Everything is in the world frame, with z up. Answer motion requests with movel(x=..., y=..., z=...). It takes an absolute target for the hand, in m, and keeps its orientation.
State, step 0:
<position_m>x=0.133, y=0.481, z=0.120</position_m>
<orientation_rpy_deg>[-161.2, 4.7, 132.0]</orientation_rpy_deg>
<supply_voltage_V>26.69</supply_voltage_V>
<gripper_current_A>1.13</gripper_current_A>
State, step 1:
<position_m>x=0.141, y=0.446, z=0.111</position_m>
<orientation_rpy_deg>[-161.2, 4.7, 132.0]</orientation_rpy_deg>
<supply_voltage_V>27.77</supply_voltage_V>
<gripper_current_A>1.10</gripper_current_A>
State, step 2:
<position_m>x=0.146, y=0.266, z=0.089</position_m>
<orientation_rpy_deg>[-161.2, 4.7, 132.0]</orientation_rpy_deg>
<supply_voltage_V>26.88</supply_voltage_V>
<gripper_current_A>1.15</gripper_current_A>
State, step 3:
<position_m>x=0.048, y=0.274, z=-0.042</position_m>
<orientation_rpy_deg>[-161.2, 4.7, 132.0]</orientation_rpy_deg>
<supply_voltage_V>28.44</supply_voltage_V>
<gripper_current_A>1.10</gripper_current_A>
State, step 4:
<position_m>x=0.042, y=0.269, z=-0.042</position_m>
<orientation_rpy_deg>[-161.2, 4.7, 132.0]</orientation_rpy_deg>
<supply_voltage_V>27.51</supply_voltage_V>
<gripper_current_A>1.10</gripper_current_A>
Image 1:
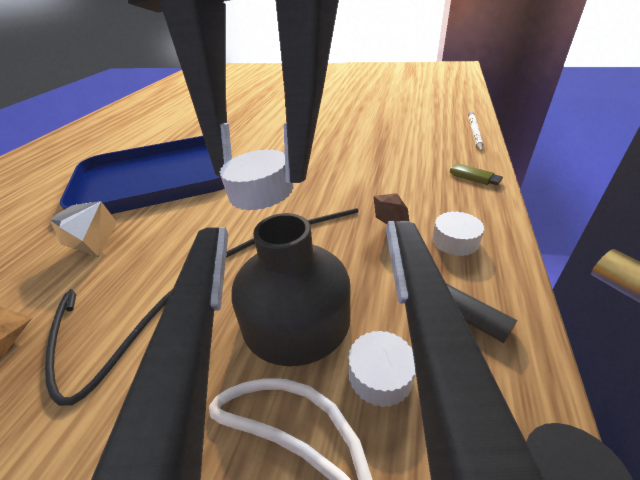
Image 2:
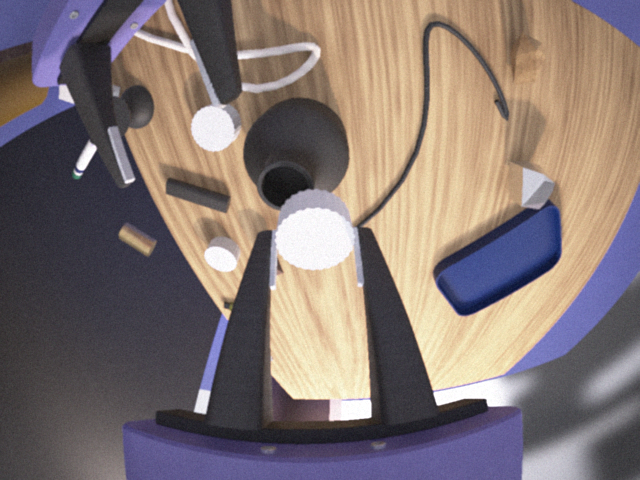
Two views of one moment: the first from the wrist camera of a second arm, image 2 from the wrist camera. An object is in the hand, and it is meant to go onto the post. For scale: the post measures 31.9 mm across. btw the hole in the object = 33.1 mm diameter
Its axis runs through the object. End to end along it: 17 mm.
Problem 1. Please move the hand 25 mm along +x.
movel(x=0.067, y=0.269, z=-0.042)

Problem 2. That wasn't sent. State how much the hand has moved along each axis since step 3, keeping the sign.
x=-0.006, y=-0.005, z=0.000

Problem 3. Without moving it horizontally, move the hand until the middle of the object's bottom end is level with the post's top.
movel(x=0.042, y=0.269, z=-0.056)
